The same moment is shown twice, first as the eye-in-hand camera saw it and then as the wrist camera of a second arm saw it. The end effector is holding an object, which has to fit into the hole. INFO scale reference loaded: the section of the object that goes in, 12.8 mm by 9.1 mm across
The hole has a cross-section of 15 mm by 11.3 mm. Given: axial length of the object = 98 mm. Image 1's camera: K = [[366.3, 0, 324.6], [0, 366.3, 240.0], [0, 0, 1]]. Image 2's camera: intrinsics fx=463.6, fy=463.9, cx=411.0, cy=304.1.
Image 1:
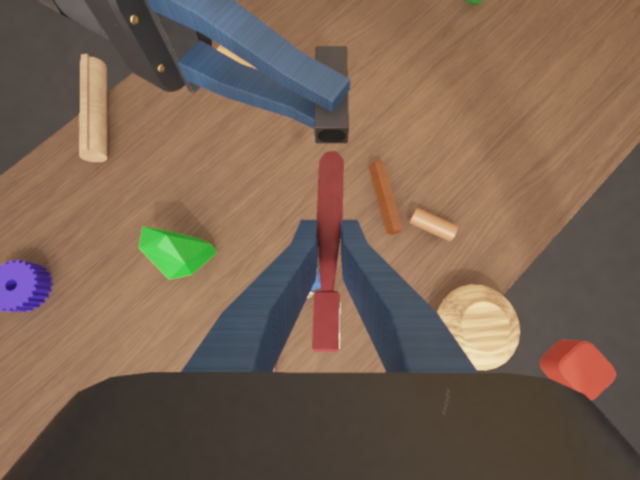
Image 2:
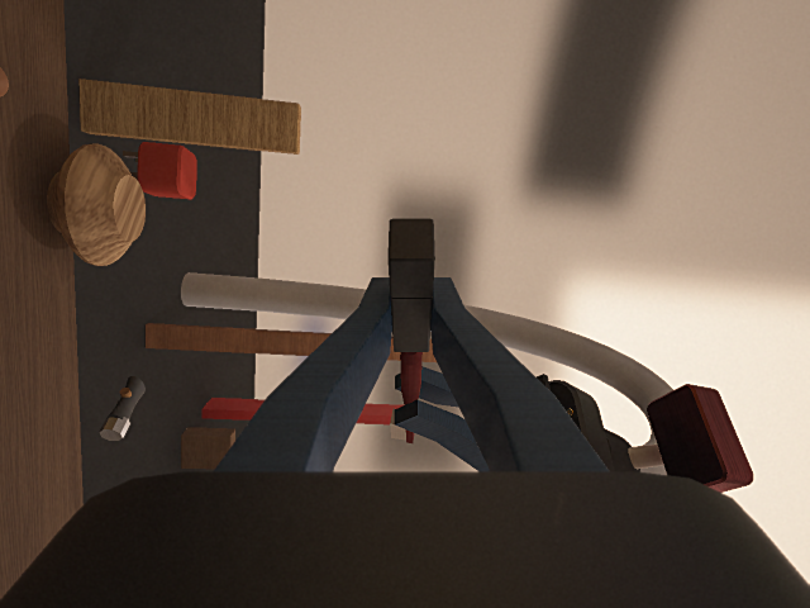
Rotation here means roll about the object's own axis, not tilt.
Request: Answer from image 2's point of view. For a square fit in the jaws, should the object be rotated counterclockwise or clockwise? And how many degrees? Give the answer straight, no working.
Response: Counterclockwise, 9 degrees
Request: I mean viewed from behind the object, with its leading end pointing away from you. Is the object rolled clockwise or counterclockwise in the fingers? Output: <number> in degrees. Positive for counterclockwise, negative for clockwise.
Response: 9
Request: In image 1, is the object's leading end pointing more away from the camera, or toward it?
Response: Away
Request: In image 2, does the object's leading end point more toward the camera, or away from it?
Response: Toward
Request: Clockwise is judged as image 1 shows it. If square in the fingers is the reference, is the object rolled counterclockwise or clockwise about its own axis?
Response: Counterclockwise
